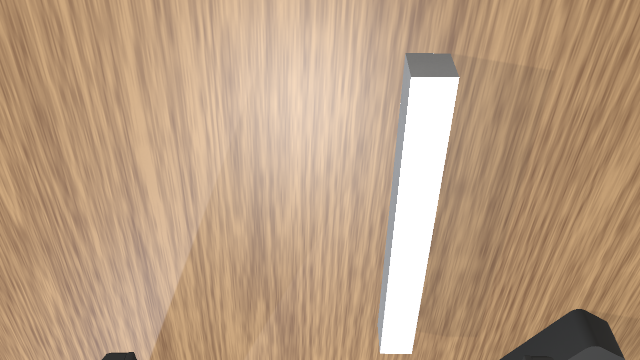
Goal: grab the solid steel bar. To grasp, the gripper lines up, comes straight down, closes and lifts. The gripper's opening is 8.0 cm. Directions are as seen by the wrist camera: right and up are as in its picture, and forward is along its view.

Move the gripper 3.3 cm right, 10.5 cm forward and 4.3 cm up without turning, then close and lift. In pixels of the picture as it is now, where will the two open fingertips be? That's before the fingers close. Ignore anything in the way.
(306, 166) and (510, 166)

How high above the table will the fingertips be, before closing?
1.1 cm

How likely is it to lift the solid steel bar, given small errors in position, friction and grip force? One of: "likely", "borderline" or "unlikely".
likely
